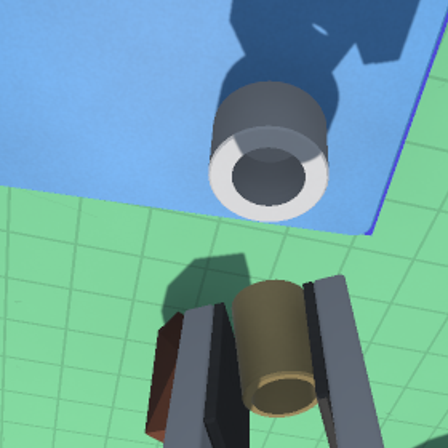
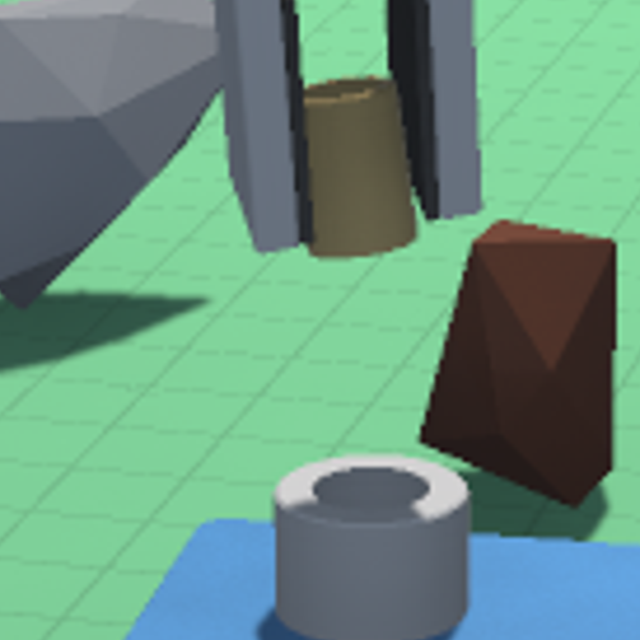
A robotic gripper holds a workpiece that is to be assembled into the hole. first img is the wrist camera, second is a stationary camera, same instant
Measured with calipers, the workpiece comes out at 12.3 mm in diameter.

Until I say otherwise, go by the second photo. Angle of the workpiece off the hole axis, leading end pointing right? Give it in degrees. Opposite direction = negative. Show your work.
Leading end at (363, 243)
10 mm back along its center line: (350, 155)
If it were straight, that would be at (362, 156)
The difference has a component of 12.4 px left
At about 9.2 px/mm, that's 12.4 / 9.2 = 1.3 mm
Its rear end leans asin(1.3 / 10) = 7° that way, so its leading end points right
Answer: 7

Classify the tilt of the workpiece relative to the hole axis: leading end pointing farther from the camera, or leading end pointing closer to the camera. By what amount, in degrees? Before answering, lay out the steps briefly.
Leading end at (363, 243)
10 mm back along its center line: (350, 155)
If it were straight, that would be at (362, 156)
The difference has a component of 2.2 px farther from the camera
At about 2.65 px/mm, that's 2.2 / 2.65 = 0.8 mm
Its rear end leans asin(0.8 / 10) = 5° that way, so its leading end points closer to the camera
Answer: 5° closer

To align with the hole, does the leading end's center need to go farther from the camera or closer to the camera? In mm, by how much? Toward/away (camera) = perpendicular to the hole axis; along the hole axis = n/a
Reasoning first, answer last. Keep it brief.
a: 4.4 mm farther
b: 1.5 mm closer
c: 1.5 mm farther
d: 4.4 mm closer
The second photo: leading end at (363, 243), hole at (371, 488)
The first photo: leading end at (269, 304), hole at (268, 177)
Let g be the gap along the axis, d the offset away from the second photo's camera, and s the offset to the right in the second photo
s ≈ -0.5 mm
In the second photo it looks 26.5 mm out along the axis: 0.93 g + 0.36 d = 26.5
In the first photo it looks 20.0 mm out along the axis: 0.62 g + 0.78 d + 0.04 s = 20.0
Solving: g = 26.8 mm, d = 4.4 mm
Answer: d
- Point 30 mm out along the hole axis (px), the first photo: (265, 301)
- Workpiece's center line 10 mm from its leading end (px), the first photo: (277, 355)
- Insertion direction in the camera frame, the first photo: [0.02, -0.74, 0.67]
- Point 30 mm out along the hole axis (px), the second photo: (368, 227)
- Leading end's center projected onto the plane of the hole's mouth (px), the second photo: (366, 474)
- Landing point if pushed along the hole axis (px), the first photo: (272, 196)
